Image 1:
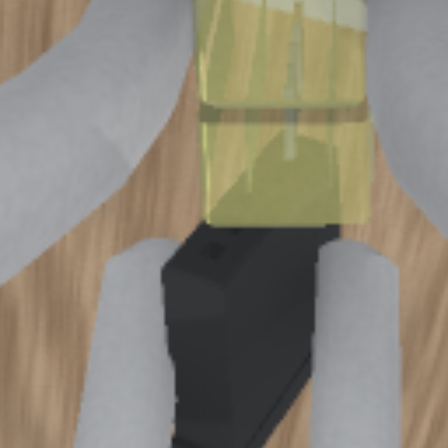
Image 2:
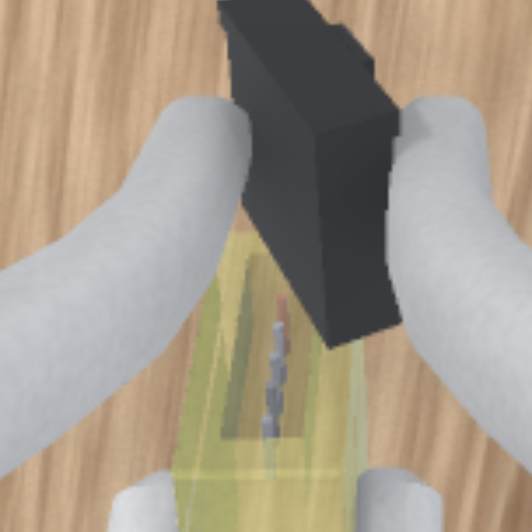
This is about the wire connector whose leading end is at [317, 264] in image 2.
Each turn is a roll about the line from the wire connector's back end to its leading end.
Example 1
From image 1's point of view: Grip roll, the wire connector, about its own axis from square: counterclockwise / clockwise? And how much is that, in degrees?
clockwise, 26°
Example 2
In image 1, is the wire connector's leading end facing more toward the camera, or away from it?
toward
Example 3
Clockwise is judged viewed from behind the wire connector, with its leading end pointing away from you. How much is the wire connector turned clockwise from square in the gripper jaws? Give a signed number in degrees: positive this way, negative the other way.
-26
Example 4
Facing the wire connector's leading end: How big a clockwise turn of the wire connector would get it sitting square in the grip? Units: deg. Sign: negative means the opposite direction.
-26
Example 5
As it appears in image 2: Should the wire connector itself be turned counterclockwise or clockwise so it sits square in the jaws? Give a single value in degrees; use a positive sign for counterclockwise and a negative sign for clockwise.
-26
